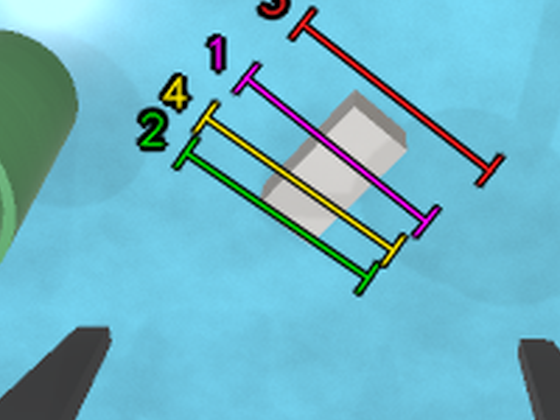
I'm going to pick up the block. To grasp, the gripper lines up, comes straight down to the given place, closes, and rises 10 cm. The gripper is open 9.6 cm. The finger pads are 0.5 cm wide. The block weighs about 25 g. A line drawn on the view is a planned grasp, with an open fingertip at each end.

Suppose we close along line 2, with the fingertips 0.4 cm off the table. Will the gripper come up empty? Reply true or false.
true
